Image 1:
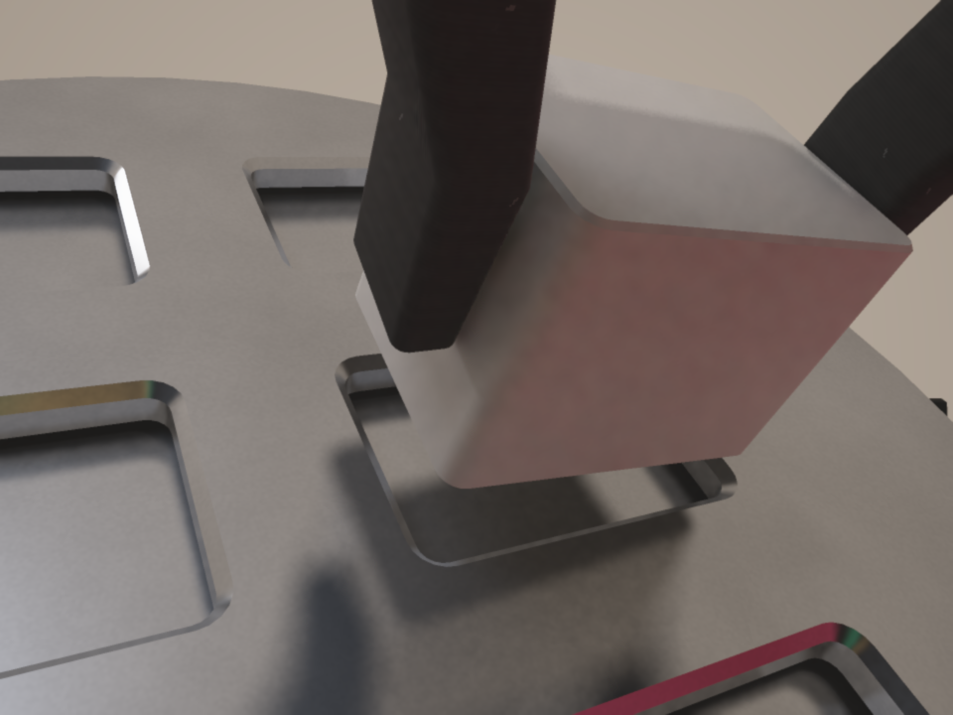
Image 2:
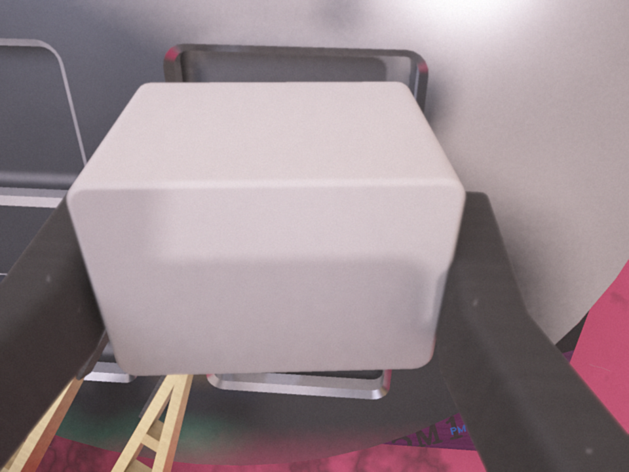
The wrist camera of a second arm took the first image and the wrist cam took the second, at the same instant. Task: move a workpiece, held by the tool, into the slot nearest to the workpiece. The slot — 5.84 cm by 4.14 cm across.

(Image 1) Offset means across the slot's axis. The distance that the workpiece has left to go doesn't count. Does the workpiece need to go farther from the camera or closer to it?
Farther from the camera, by 2.7 mm.
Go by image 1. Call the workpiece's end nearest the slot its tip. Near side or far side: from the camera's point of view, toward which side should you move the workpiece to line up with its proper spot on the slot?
Far side
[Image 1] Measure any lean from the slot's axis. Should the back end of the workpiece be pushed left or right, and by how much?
Left, 7.1°
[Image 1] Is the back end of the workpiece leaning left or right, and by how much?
Right, 7.1°
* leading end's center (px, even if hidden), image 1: [553, 374]
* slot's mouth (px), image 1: [538, 426]
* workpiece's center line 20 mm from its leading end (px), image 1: [609, 278]
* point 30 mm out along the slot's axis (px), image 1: [593, 288]
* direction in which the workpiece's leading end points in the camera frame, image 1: [-0.35, 0.71, 0.60]
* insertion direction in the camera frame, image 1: [-0.23, 0.75, 0.63]
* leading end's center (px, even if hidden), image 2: [277, 168]
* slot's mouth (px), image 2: [294, 140]
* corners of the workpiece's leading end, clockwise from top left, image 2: [138, 85], [408, 84], [390, 236], [167, 239]
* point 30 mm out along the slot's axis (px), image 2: [278, 195]
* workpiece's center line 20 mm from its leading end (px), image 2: [275, 215]
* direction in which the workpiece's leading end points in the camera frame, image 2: [-0.04, -0.58, 0.82]
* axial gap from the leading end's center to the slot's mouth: 13.9 mm
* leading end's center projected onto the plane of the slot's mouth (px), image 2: [285, 145]
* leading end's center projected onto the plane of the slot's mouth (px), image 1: [529, 434]
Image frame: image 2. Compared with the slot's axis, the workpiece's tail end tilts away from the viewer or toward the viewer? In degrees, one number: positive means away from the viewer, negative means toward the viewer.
+1.1
